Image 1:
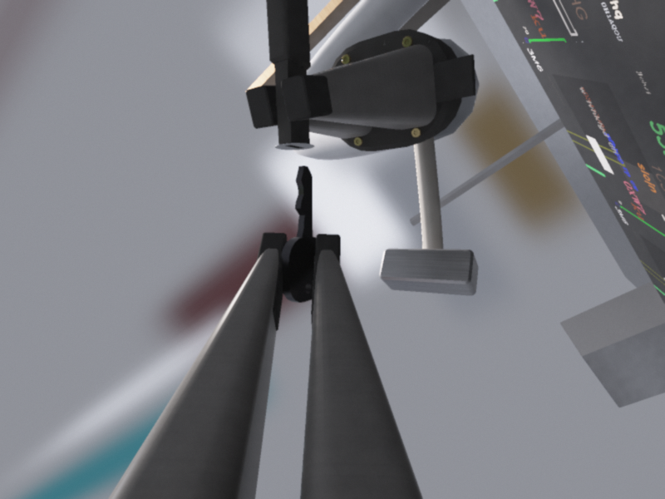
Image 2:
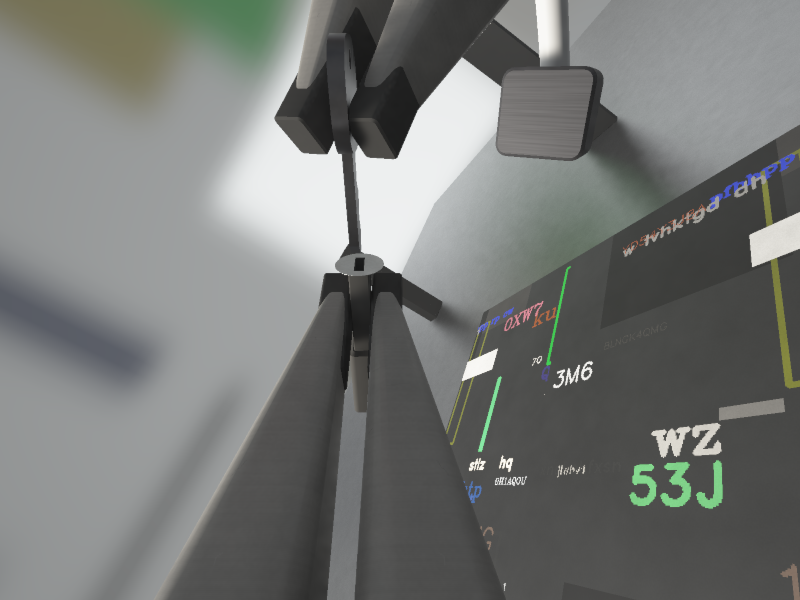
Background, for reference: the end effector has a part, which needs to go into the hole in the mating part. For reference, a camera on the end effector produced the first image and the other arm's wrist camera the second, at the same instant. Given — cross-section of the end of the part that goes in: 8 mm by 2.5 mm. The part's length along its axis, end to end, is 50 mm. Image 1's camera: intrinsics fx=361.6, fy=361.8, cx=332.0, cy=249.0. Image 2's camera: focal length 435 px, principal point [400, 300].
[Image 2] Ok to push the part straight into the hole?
Not yet. Tilt the part's tail end 3 deg toward the camera, pivoting on its tip. Shift the part 1 mm right and 5 mm away from the camera. Then guide it straight in.
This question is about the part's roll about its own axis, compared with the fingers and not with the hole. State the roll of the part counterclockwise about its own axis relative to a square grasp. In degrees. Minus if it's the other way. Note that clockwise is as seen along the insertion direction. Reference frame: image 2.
+30
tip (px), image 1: [303, 166]
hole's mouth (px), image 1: [294, 146]
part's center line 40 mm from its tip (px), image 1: [304, 274]
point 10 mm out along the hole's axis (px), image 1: [296, 175]
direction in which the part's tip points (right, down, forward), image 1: [0.00, -1.00, -0.08]
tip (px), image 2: [356, 251]
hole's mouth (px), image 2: [359, 264]
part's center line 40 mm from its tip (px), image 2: [343, 84]
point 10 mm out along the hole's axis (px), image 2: [357, 231]
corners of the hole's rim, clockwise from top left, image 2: [355, 257], [364, 257], [363, 271], [353, 271]
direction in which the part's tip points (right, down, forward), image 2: [0.02, 0.87, 0.49]
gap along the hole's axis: 6 mm
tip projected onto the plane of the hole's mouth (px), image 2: [357, 272]
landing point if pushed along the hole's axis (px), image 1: [302, 148]
